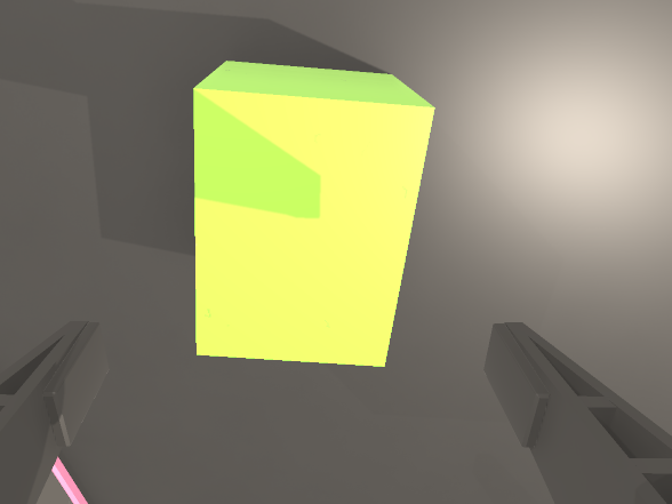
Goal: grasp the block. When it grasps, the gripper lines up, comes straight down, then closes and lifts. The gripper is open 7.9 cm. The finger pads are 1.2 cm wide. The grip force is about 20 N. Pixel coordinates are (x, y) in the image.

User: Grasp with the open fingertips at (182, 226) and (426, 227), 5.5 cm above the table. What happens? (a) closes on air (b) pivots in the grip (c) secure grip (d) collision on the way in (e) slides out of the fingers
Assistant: c
